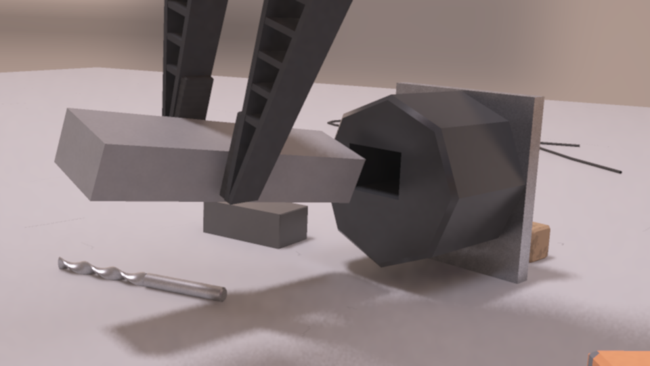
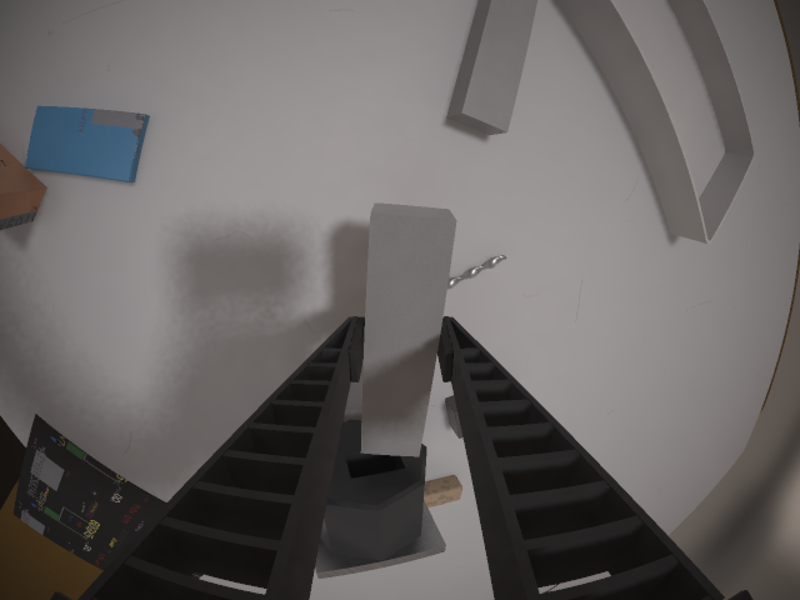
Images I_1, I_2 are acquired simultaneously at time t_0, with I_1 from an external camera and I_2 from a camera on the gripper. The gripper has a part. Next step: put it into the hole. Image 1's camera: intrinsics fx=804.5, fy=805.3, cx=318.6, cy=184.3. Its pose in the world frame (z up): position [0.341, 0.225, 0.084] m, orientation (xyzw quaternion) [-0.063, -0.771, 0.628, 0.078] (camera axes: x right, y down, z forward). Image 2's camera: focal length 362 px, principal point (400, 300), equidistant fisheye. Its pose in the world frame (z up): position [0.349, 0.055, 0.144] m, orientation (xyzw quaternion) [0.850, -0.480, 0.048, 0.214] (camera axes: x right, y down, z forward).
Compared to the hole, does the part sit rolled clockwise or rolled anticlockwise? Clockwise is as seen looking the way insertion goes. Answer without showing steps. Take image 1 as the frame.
clockwise
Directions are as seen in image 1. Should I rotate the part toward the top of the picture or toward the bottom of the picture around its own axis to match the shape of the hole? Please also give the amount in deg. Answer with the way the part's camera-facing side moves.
up, 17°
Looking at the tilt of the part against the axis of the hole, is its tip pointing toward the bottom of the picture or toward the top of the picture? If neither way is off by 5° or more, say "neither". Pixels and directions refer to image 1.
down
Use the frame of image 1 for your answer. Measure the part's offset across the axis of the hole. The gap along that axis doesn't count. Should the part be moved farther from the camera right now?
No
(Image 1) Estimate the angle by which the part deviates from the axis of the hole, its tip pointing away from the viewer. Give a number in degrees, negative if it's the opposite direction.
-1
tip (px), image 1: (335, 166)
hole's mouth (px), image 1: (373, 170)
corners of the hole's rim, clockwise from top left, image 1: (349, 142), (401, 152), (398, 200), (347, 188)
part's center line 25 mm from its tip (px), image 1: (275, 163)
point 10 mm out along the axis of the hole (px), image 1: (352, 174)
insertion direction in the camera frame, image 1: [0.70, -0.11, 0.70]
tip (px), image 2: (390, 440)
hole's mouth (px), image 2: (374, 460)
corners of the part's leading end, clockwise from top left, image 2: (364, 425), (417, 429), (419, 456), (360, 453)
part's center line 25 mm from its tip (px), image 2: (395, 393)
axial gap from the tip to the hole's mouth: 11.0 mm
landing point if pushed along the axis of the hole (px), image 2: (390, 460)
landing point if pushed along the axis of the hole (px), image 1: (358, 162)
